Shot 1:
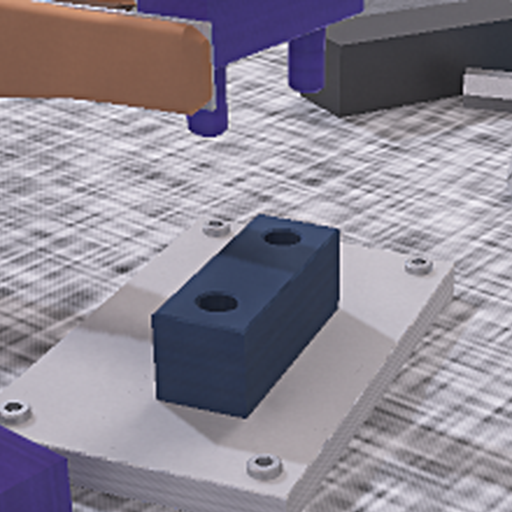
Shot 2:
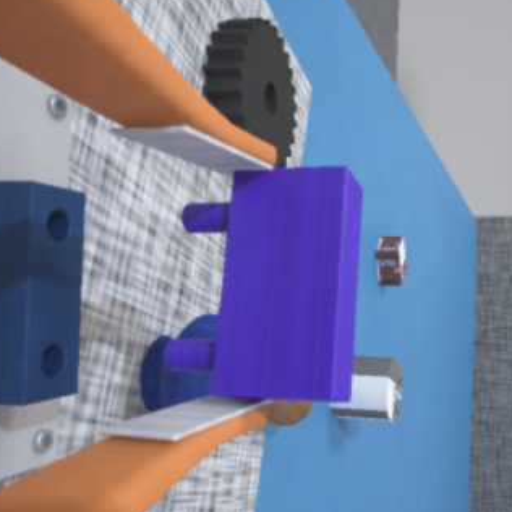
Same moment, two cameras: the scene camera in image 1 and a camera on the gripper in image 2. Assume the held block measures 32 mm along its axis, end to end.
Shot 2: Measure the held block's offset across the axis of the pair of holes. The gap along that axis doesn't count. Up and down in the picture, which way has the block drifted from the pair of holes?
Up
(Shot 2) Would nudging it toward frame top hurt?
Yes
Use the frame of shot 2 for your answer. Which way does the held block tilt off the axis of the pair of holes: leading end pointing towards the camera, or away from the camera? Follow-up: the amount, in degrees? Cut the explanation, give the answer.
0 degrees
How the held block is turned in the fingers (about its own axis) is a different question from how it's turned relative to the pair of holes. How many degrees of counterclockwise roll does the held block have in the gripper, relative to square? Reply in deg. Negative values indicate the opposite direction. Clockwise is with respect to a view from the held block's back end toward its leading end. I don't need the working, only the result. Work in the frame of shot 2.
-12
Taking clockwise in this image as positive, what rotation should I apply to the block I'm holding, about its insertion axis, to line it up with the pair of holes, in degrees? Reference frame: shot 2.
-12°
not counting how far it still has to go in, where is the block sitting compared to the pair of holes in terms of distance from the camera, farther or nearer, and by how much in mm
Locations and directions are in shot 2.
farther, 0.7 mm
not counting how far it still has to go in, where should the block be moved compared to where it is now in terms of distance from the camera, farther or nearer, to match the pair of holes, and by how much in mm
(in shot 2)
nearer, 0.7 mm
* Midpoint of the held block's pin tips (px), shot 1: (259, 109)
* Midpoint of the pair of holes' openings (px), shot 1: (251, 267)
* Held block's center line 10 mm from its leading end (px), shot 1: (258, 40)
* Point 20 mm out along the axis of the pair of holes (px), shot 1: (249, 143)
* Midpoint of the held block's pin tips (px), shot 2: (179, 284)
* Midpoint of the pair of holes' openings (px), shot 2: (57, 293)
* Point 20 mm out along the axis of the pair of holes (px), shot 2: (153, 296)
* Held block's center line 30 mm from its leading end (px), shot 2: (336, 285)
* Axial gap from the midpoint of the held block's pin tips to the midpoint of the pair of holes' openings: 24.6 mm
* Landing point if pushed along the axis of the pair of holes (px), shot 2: (60, 281)
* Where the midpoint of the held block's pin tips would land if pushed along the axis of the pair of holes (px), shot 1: (261, 262)
